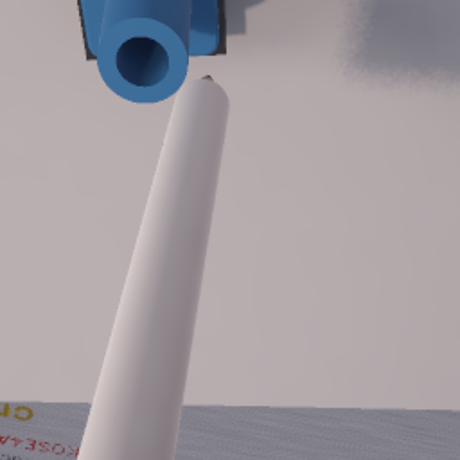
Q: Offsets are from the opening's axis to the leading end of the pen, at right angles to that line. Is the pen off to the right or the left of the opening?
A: It's off to the right.

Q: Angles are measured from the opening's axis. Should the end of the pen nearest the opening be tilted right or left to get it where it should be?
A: left

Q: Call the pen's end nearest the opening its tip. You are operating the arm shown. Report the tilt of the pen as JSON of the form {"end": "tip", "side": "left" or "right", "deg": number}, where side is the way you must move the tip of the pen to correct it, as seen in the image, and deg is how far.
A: {"end": "tip", "side": "left", "deg": 4}

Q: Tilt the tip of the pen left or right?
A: Left

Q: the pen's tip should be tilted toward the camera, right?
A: yes

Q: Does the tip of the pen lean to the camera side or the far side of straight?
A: It leans to the far side, by 9°.
